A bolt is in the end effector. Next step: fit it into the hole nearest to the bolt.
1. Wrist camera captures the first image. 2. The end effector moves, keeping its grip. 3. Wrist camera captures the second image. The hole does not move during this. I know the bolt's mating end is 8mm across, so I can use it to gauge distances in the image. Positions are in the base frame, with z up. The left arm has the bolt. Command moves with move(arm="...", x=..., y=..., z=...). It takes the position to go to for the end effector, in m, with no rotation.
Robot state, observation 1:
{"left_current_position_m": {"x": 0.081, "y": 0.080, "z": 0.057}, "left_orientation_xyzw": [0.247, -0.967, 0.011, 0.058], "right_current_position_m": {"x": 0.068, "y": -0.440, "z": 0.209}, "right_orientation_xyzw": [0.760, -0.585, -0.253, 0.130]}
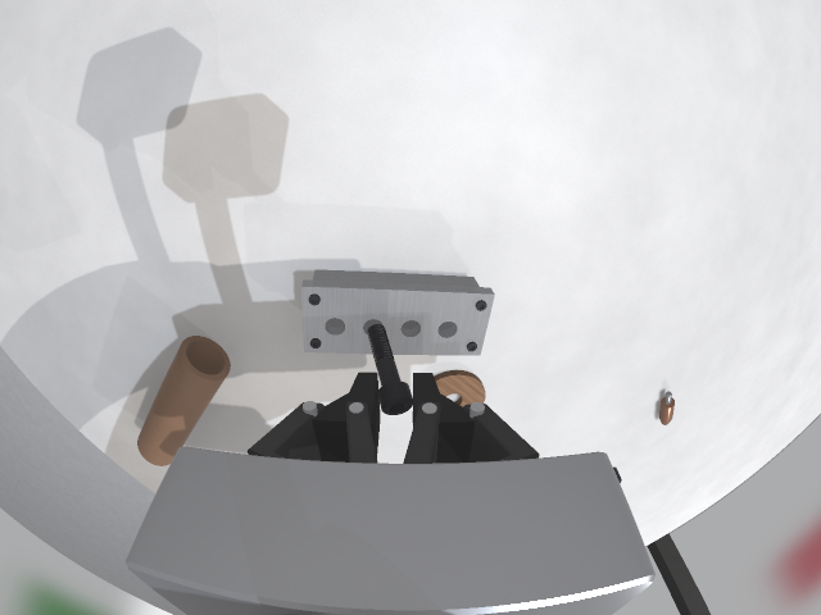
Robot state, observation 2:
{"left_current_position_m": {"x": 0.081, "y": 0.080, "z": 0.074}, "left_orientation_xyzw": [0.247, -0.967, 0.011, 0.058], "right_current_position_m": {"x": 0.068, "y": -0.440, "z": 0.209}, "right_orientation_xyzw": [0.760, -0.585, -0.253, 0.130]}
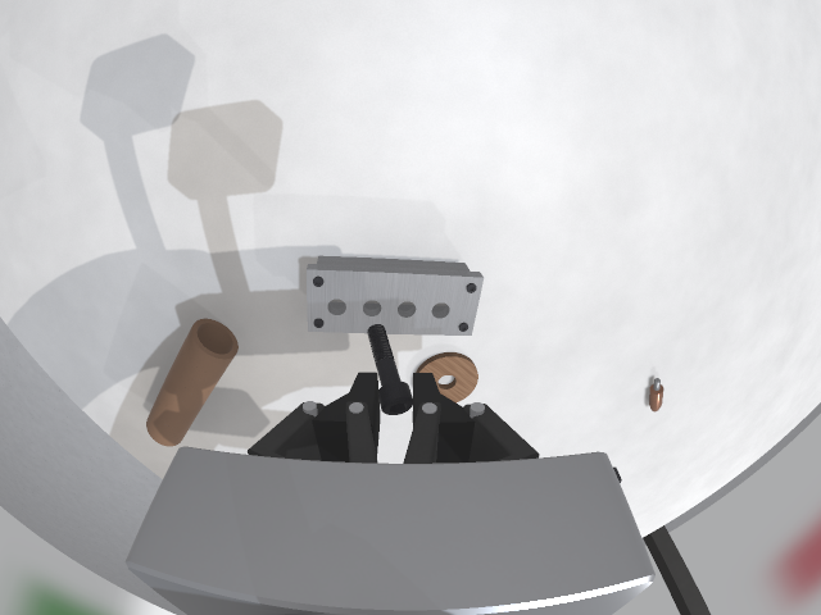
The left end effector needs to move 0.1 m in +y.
move(arm="left", x=0.081, y=0.180, z=0.074)
